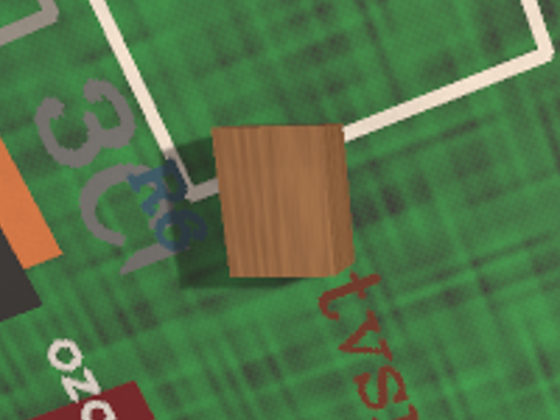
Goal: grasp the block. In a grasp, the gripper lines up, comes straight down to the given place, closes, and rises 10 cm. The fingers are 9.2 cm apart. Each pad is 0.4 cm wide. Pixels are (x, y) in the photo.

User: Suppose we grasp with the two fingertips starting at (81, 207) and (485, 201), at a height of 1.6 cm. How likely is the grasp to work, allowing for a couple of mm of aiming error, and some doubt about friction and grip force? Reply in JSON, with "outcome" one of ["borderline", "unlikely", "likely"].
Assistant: {"outcome": "likely"}
